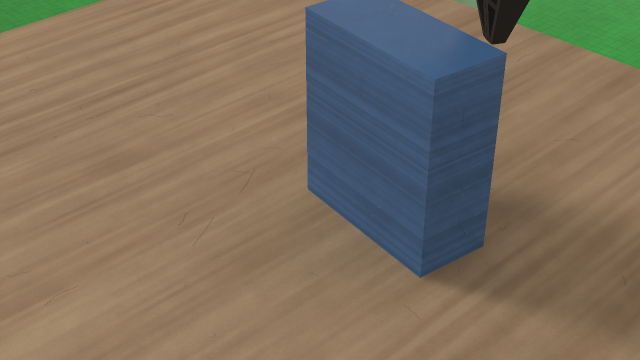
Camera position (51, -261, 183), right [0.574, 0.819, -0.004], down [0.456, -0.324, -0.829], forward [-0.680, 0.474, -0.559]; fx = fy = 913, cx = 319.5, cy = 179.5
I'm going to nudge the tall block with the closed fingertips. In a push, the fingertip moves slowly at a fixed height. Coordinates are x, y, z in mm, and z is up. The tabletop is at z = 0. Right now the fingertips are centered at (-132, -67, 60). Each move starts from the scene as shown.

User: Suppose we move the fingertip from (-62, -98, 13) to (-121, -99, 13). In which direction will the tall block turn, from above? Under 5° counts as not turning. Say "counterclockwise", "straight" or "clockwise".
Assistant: straight

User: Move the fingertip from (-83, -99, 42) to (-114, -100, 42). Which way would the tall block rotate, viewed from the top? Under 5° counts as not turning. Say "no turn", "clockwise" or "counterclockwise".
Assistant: no turn
